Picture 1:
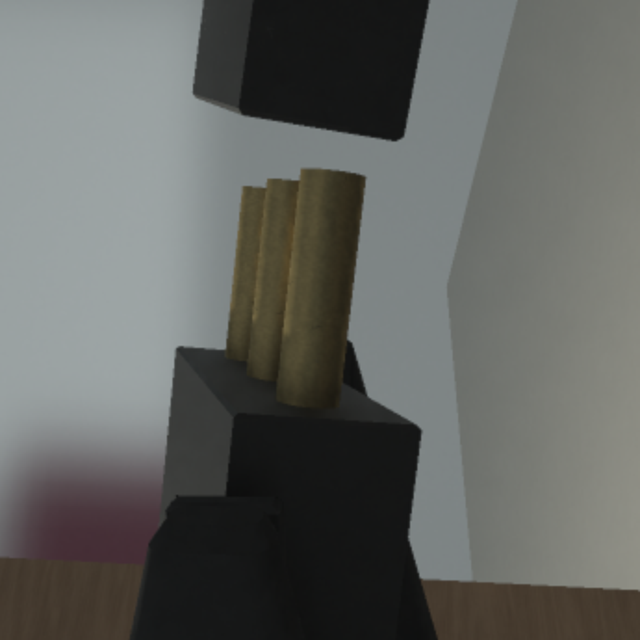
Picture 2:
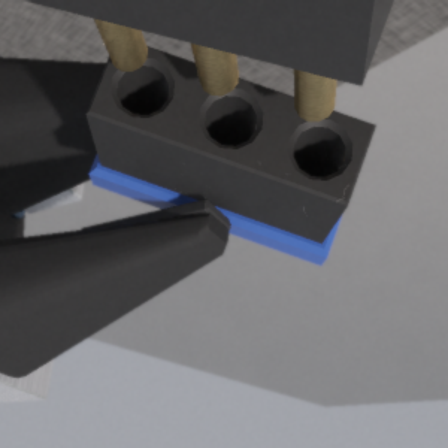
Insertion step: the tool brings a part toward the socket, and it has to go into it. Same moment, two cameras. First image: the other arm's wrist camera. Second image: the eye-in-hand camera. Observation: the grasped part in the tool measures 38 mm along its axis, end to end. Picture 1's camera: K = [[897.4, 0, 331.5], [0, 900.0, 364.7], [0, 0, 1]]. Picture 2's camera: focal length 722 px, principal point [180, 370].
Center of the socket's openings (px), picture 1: [276, 115]
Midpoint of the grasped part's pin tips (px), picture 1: [295, 182]
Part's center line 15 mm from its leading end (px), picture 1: [275, 360]
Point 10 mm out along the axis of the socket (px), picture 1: [259, 233]
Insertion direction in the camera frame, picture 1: [0.17, -0.95, -0.27]
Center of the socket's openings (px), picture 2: [231, 118]
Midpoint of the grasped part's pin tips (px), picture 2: [219, 78]
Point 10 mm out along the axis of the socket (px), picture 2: [237, 78]
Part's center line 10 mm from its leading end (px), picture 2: [209, 25]
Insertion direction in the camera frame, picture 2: [0.00, 0.10, 0.99]
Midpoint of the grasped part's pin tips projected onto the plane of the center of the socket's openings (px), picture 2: [217, 98]
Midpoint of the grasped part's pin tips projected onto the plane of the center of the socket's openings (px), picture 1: [304, 121]
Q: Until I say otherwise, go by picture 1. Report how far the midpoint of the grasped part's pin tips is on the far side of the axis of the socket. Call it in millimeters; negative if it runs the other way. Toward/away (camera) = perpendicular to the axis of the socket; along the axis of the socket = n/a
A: -2.1
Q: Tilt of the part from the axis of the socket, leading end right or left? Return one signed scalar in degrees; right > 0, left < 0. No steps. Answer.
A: -3
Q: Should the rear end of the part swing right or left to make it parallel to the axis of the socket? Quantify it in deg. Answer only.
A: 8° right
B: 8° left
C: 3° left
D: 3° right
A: C
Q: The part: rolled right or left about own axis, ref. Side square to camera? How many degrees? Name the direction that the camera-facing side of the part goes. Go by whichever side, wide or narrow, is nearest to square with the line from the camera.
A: 13° right
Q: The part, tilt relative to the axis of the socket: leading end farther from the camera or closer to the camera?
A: Farther
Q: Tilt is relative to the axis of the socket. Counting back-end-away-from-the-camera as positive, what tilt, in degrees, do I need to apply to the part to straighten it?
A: 10 degrees
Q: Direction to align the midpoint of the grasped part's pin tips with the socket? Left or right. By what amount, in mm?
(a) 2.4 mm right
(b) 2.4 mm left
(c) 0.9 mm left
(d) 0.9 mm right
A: b
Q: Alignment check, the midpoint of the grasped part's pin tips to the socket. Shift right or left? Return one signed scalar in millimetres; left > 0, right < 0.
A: +2.4
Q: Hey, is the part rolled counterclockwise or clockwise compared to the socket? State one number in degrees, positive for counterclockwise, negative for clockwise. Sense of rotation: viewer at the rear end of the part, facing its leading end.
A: -1
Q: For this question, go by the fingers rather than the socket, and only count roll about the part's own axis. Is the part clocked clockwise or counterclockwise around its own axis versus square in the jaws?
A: Clockwise
